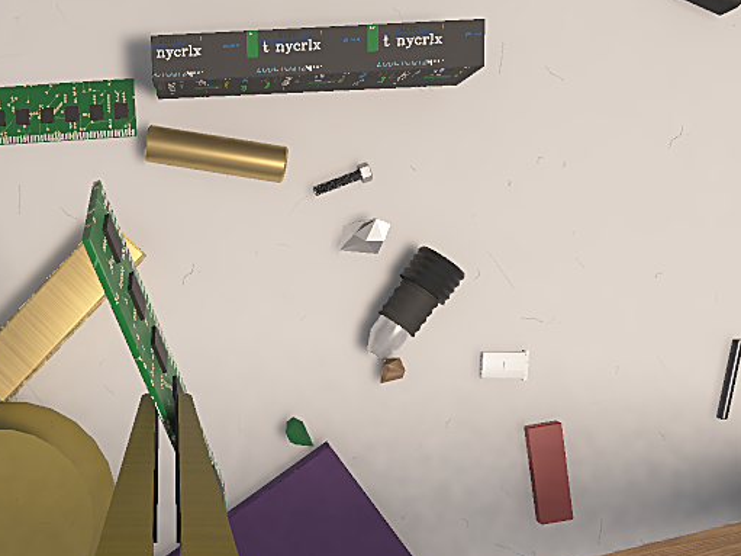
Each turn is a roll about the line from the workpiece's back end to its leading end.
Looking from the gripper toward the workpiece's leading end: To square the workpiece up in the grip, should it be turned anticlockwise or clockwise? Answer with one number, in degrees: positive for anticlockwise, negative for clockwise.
-19.7
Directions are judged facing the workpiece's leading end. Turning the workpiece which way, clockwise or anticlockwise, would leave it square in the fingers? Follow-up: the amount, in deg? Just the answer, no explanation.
anticlockwise, 19.7°
